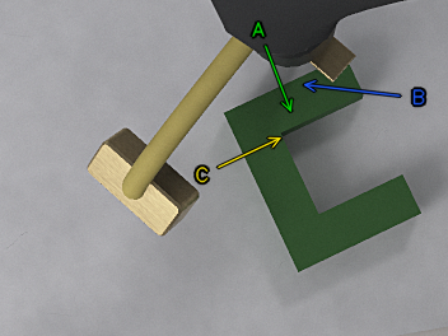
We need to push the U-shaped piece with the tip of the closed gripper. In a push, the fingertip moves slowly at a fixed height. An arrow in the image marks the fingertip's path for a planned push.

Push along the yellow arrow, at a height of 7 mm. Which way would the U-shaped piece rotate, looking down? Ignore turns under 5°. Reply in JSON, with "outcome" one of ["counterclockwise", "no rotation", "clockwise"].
{"outcome": "clockwise"}
